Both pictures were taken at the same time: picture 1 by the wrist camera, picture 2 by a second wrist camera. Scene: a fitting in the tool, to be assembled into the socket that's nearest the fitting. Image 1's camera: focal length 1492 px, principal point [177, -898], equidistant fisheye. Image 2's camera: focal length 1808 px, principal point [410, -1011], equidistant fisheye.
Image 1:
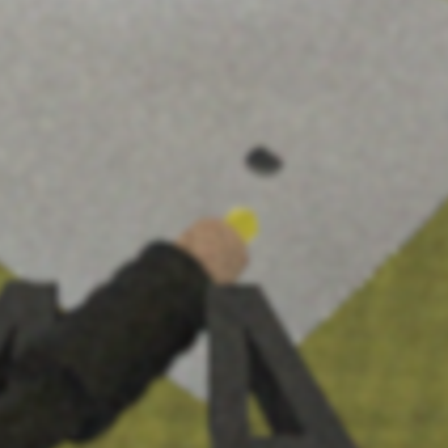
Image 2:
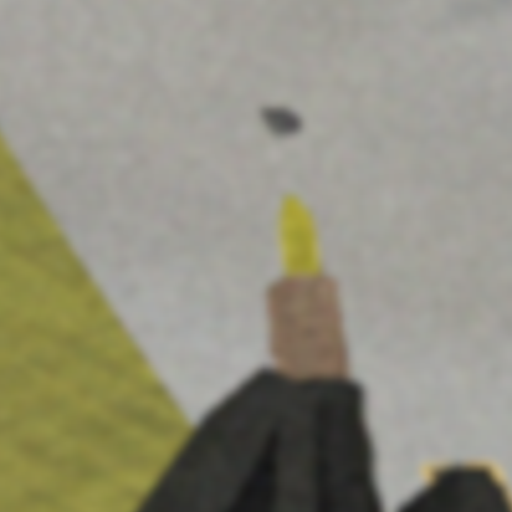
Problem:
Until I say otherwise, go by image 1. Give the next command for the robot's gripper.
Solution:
Swing the fitting's rear end 19 degrees to the right, pivoting on its leading end. Roll it 19 degrees anticlockwise, as seen from its rear end. Shift the fitting 0.8 mm to the right and 2.6 mm nearer to the camera. Then guide it straight in.
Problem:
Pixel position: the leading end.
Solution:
[251, 215]
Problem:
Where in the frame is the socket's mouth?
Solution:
[265, 161]
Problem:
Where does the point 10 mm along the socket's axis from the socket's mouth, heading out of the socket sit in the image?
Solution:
[261, 197]
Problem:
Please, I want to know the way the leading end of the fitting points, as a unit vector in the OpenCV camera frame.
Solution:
[0.41, 0.27, 0.87]
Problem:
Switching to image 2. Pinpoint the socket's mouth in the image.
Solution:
[278, 121]
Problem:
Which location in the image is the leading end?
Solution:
[288, 198]
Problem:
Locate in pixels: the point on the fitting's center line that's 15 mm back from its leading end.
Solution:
[310, 354]
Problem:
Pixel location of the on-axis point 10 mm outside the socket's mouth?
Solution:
[261, 206]
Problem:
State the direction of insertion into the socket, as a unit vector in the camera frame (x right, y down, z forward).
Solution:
[0.09, -0.27, 0.96]
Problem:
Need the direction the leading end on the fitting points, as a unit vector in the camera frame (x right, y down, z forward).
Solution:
[-0.15, -0.47, 0.87]
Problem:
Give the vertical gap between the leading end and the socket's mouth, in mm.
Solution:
9.8 mm
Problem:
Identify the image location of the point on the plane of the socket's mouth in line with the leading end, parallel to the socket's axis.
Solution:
[304, 114]
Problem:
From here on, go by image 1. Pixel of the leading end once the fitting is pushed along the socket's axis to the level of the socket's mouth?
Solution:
[255, 179]
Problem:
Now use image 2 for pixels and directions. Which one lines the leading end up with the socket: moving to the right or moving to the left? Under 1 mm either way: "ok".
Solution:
left
